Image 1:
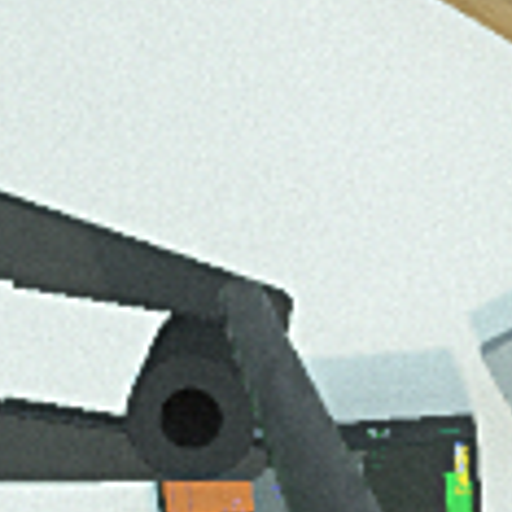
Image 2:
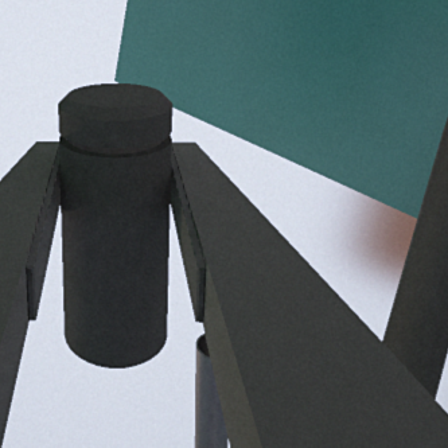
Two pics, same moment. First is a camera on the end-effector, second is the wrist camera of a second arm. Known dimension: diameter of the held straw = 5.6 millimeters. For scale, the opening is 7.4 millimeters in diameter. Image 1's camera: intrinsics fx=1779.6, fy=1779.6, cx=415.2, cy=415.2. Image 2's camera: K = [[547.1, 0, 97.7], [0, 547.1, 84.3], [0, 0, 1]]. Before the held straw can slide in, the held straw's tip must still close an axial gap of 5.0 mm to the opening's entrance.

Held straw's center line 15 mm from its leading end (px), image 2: (211, 416)
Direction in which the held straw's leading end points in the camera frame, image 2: [-0.05, -0.94, -0.33]
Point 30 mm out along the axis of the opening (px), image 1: (171, 489)
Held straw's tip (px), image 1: (242, 302)
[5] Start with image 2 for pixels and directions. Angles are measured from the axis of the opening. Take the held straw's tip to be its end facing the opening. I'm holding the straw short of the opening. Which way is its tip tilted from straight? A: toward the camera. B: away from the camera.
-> A
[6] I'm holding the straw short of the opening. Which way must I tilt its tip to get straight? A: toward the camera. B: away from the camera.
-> B
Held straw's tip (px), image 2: (213, 345)
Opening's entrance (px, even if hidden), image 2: (115, 332)
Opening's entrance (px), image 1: (191, 418)
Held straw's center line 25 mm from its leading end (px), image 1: (259, 340)
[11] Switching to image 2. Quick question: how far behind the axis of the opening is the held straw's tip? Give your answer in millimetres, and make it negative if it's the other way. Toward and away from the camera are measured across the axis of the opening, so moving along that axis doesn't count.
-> 5.3
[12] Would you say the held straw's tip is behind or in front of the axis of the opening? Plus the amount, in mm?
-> 5.3 mm behind
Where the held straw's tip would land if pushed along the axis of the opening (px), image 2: (214, 318)
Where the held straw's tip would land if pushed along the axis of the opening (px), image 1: (243, 294)
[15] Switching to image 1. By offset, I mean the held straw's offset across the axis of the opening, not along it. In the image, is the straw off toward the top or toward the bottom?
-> Top
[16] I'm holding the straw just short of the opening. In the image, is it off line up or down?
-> up
